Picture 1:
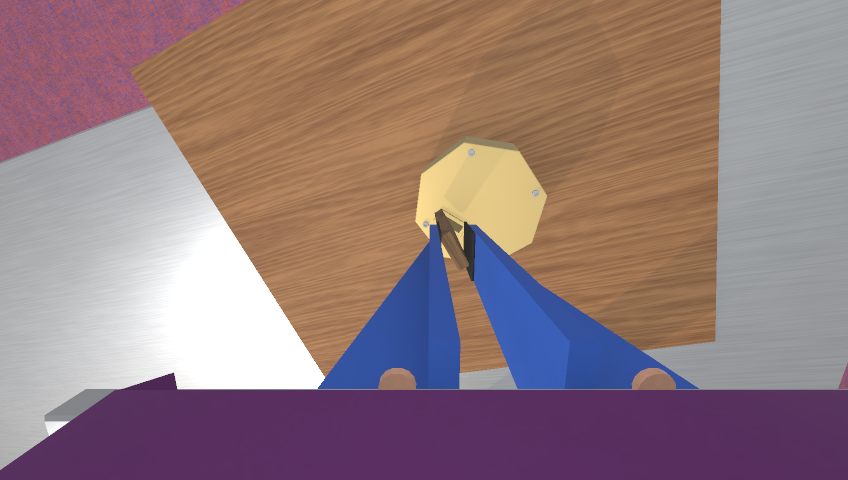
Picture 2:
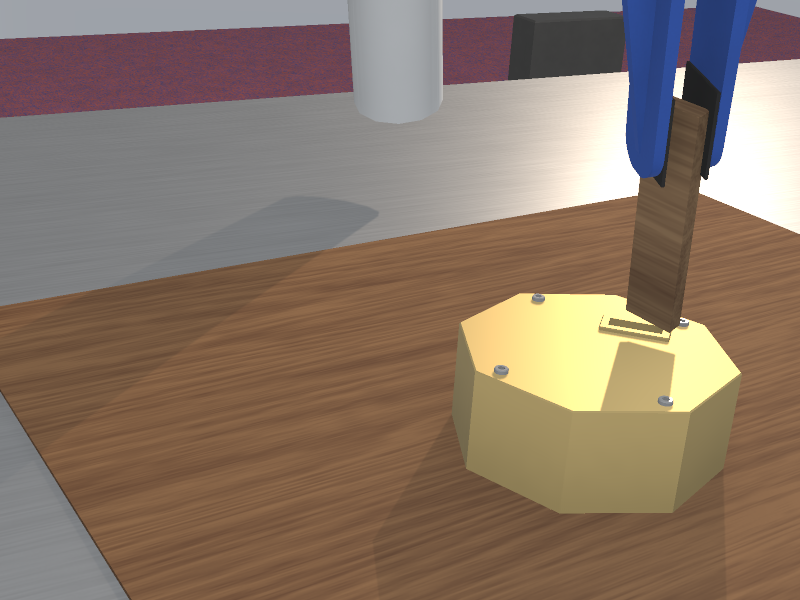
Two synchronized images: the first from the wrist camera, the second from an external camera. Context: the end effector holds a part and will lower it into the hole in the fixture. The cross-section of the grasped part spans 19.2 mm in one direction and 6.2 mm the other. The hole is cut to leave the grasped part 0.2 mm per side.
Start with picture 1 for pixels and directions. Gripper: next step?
Swing the part's back end 6° left and 14° farther from the camera, pivoting on its tip. Turn it 28° counterclockwise, as seen from its back end. Shift the part 4.9 mm right and 2.3 mm farther from the camera. Then slide it straight in.

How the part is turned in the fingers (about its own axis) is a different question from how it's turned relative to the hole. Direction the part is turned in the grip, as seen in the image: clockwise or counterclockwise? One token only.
counterclockwise

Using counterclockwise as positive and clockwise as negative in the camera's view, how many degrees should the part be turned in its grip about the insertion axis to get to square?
-30°
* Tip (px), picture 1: (444, 221)
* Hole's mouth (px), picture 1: (450, 223)
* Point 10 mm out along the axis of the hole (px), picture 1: (449, 228)
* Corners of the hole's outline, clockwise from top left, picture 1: (441, 213), (463, 226), (458, 233), (437, 220)
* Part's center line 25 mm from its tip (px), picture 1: (446, 227)
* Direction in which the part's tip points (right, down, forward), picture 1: [0.00, -0.21, 0.98]
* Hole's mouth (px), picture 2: (635, 325)
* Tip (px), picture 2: (652, 317)
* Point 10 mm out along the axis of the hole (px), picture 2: (639, 300)
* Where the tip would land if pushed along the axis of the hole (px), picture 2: (650, 329)
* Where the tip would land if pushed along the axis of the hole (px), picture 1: (444, 219)
